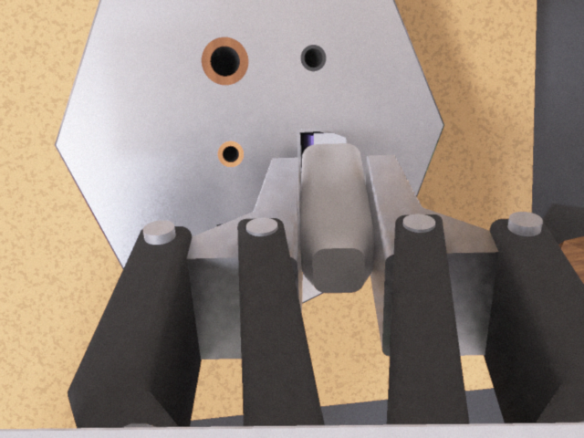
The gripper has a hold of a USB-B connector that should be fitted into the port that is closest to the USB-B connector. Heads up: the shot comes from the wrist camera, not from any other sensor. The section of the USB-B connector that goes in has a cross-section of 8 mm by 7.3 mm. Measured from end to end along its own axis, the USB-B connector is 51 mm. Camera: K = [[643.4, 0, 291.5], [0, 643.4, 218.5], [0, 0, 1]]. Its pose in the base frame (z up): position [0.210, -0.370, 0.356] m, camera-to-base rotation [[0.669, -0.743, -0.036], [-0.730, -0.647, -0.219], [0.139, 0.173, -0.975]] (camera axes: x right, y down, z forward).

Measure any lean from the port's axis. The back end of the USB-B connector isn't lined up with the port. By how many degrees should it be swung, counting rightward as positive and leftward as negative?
+9°
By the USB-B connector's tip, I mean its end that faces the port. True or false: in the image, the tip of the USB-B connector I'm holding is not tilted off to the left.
True
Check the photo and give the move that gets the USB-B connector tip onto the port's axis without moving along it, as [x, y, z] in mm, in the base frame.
[-2.0, 1.9, 0.0]
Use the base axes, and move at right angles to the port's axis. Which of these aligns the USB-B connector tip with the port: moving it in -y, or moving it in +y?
+y
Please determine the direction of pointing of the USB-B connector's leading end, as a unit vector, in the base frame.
[0.34, 0.10, -0.93]
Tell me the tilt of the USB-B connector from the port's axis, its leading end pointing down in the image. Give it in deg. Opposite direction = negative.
-19
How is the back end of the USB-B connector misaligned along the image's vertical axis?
Tilted down
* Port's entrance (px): (316, 149)
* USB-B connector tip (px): (330, 149)
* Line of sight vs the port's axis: 11°
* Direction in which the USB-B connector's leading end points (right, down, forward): [0.02, -0.48, 0.87]
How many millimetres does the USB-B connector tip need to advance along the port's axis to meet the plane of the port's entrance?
Can't tell exactly from nearly end-on: roughly 0 to 10 mm. A side view would help.
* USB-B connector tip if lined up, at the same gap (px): (318, 150)
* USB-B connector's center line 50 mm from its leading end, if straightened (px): (392, 170)
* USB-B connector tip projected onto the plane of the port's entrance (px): (328, 148)
